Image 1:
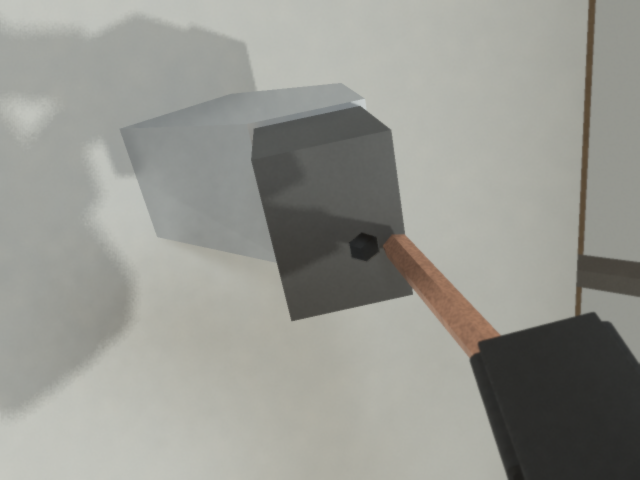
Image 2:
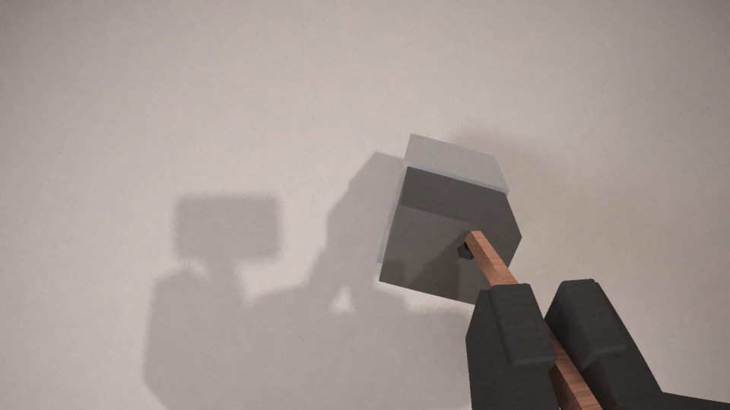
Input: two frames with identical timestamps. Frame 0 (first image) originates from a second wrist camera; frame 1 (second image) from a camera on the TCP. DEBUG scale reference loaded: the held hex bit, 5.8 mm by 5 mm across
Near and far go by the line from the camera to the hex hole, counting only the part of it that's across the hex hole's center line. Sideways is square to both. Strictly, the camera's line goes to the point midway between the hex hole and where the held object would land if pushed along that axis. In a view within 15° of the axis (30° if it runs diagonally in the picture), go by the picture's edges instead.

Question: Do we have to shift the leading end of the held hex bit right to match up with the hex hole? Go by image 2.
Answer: No

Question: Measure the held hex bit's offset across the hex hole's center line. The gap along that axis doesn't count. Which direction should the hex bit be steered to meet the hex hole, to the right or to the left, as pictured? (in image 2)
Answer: It should be steered to the left.

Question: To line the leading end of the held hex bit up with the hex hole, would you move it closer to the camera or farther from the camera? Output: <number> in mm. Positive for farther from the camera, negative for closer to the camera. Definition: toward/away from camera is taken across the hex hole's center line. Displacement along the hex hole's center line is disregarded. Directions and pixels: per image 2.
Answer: 5.5

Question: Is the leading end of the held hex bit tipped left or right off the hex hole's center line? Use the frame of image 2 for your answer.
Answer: Left

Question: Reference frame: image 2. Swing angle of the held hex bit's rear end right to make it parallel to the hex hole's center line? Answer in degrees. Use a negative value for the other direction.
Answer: -11

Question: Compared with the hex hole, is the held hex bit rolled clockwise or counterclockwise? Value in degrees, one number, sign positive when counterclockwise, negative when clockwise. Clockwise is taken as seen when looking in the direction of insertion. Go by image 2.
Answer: 13

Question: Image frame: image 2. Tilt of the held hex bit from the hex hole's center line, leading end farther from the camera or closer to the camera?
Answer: Farther
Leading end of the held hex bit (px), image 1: (395, 244)
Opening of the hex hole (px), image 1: (364, 247)
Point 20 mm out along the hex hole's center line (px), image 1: (386, 295)
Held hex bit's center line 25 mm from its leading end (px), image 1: (460, 319)
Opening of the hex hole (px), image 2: (468, 251)
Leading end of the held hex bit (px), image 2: (474, 238)
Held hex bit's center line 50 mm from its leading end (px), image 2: (545, 351)
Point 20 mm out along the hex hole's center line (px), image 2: (473, 293)
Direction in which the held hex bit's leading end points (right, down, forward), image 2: [0.00, -0.30, 0.95]
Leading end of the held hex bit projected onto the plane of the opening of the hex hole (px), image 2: (473, 233)
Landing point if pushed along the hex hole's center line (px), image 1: (391, 239)

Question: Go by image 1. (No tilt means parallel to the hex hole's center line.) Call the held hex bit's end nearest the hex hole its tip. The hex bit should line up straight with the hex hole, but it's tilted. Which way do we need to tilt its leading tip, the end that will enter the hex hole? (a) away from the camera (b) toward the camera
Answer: a

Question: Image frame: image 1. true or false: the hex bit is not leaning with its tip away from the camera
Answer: true

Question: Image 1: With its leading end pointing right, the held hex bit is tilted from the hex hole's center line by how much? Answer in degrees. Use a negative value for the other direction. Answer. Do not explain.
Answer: -7

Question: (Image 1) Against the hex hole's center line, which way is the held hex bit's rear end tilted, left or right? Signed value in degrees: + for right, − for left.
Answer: 7
